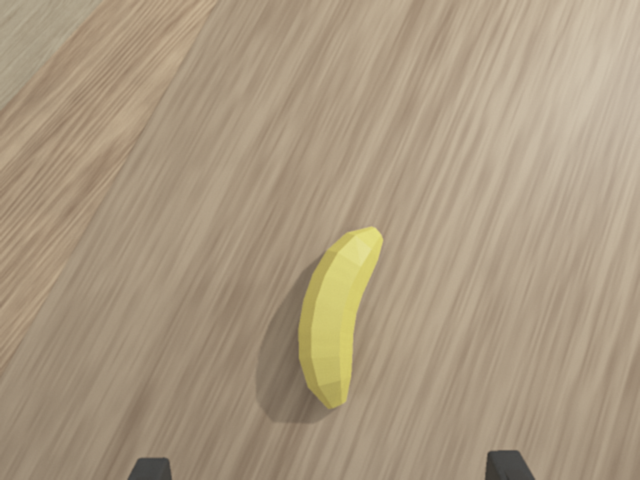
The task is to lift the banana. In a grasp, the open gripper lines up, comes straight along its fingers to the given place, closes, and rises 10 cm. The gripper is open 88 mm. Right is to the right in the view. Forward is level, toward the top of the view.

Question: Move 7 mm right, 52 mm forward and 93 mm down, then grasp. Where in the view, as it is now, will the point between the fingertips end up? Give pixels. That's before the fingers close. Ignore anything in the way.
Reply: (341, 313)

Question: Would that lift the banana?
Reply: Yes
